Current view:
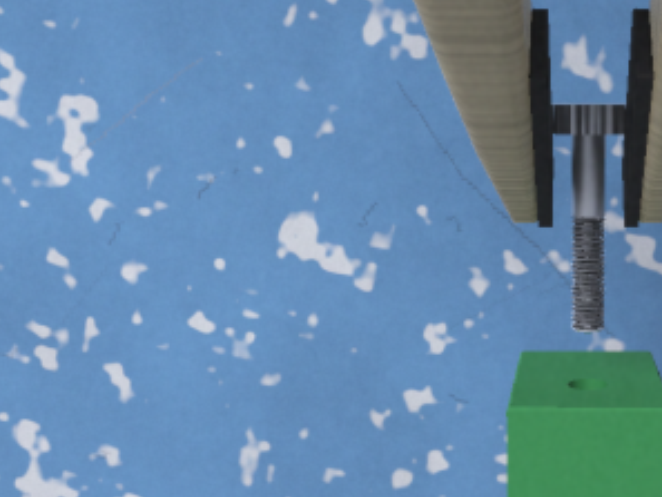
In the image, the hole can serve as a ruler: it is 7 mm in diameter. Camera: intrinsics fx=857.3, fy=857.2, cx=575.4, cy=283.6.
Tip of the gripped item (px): [587, 328]
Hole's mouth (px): [587, 384]
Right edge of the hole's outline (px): [607, 384]
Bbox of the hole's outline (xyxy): [567, 378, 607, 389]
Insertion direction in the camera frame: [0.00, 0.99, 0.16]
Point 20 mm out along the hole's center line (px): [588, 271]
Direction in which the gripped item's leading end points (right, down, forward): [0.00, 0.97, 0.22]
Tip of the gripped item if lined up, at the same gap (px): [587, 332]
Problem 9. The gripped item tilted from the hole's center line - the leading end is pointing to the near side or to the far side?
Far side
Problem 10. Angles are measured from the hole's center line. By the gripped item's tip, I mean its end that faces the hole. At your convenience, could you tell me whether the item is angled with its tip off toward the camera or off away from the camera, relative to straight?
Away
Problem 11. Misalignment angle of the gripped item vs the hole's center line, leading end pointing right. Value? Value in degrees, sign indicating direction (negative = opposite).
0
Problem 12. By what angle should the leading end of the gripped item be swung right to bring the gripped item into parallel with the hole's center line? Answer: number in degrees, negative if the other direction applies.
0
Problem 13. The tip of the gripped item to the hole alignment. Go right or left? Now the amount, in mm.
0 mm
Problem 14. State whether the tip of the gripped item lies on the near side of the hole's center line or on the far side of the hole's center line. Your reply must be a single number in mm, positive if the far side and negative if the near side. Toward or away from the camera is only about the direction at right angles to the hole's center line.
3
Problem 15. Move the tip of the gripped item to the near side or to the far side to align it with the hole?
Near side
